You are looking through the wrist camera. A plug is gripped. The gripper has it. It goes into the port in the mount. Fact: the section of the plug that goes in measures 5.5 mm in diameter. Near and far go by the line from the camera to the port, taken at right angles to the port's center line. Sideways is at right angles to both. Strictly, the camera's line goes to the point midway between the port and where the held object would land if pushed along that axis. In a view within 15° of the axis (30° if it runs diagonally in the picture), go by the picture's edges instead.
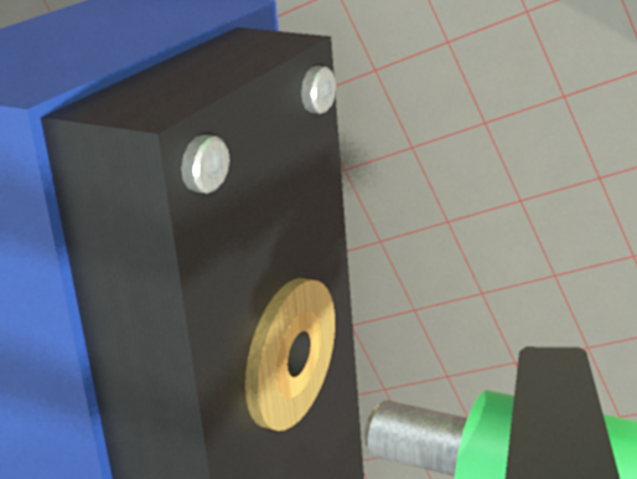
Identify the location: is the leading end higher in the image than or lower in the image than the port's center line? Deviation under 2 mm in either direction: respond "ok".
lower
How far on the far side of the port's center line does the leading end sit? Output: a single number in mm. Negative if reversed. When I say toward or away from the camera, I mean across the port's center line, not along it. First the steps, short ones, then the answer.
Leading end at (372, 426), port at (299, 354)
Gap along the axis ≈ 20.0 mm
Pushed straight in, it lands at (203, 386)
Its miss has a component of 82.6 px toward the camera
Scale that way ≈ 4.21 px/mm
Offset = 82.6 / 4.21 = 19.6 mm
Answer: -19.6
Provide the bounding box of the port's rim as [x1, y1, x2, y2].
[286, 330, 310, 377]
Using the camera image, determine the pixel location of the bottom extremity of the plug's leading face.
(368, 446)
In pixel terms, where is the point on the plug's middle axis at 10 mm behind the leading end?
(466, 447)
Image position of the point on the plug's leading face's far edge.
(379, 427)
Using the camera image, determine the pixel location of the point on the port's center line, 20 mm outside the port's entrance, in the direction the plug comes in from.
(443, 384)
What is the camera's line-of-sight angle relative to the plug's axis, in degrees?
68 degrees
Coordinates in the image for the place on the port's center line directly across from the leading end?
(444, 385)
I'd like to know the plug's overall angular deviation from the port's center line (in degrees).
0 degrees
